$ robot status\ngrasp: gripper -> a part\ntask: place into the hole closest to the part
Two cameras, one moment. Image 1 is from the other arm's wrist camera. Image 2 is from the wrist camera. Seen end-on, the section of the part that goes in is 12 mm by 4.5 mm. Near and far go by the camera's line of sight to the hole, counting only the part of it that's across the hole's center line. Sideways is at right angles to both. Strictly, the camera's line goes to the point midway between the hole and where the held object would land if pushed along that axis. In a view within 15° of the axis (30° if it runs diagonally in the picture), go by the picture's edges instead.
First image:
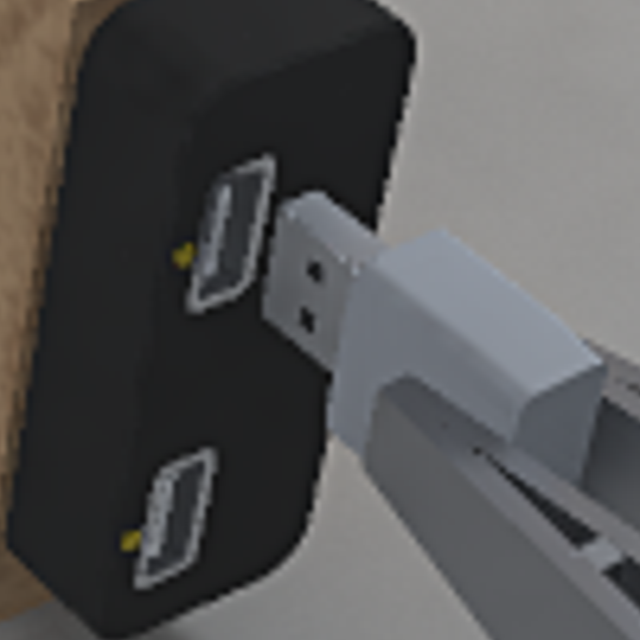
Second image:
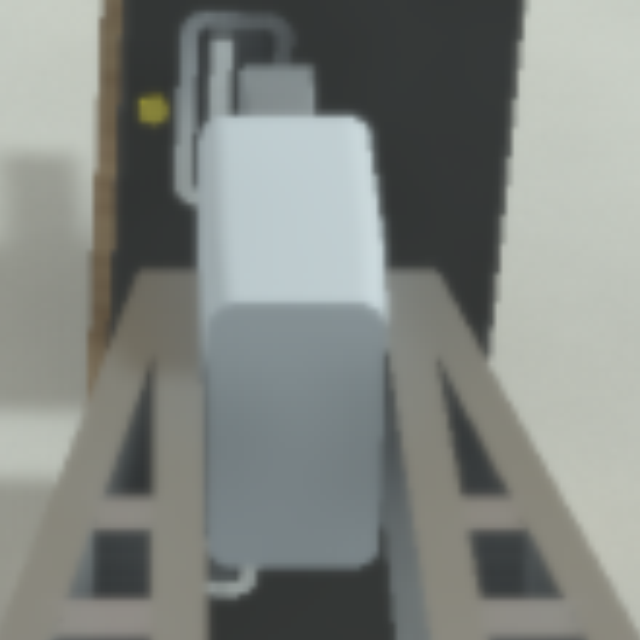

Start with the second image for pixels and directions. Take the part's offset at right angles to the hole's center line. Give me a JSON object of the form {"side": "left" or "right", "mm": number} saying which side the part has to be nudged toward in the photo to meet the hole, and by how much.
{"side": "left", "mm": 2.7}
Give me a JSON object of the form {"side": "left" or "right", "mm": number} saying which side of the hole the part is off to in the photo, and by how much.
{"side": "right", "mm": 2.7}
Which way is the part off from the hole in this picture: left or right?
right
